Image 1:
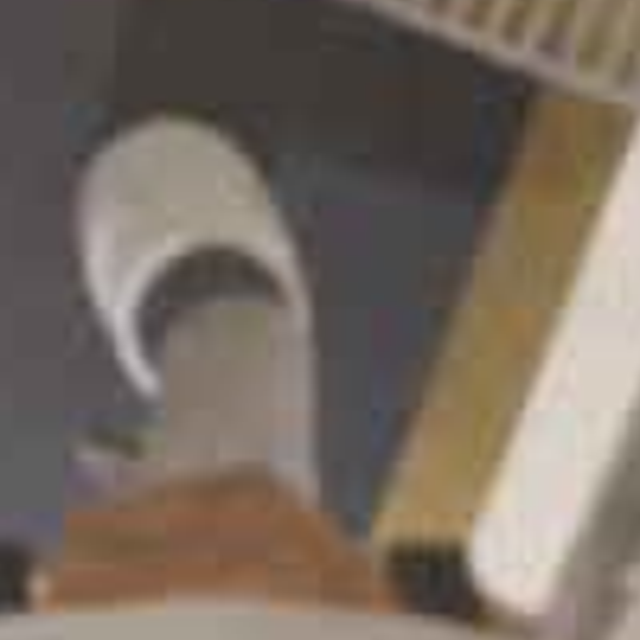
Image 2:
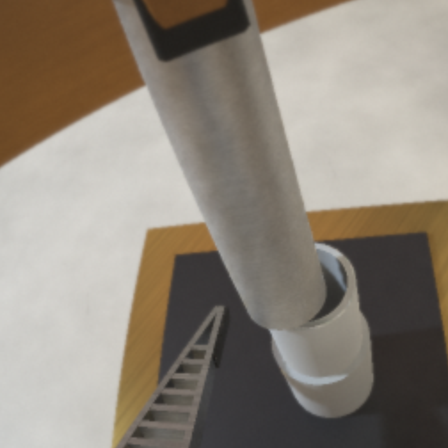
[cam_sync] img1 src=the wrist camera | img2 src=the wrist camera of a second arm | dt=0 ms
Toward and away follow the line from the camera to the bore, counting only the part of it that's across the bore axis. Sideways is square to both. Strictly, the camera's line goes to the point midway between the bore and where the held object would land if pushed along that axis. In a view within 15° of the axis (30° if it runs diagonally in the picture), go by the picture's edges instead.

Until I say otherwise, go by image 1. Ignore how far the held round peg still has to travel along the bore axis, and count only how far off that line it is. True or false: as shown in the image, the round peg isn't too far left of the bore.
True
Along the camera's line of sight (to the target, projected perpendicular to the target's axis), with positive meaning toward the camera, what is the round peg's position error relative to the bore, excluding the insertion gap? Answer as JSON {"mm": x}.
{"mm": -5.5}
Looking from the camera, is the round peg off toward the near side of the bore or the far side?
Far side
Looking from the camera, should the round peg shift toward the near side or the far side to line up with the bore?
Near side
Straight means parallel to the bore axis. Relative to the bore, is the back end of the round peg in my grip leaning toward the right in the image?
No
